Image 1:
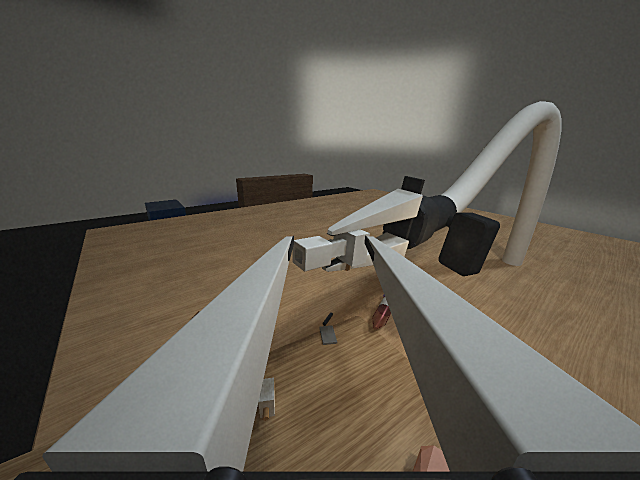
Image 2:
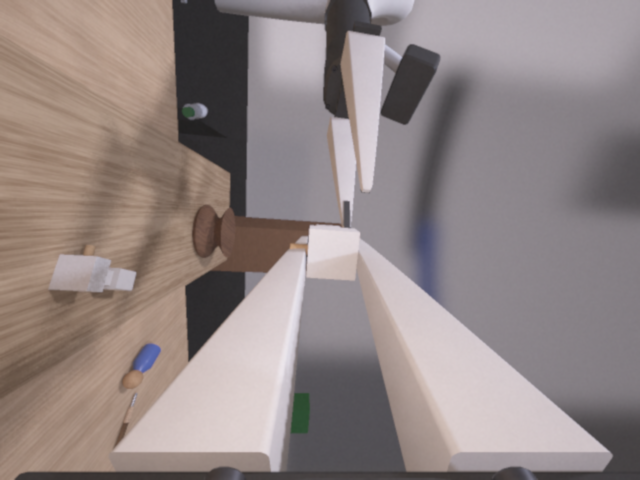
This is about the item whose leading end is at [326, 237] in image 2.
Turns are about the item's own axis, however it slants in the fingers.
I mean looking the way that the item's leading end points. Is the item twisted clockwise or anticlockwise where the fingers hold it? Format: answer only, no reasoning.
clockwise
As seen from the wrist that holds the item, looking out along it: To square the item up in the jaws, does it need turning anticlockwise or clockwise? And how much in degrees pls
4 deg anticlockwise
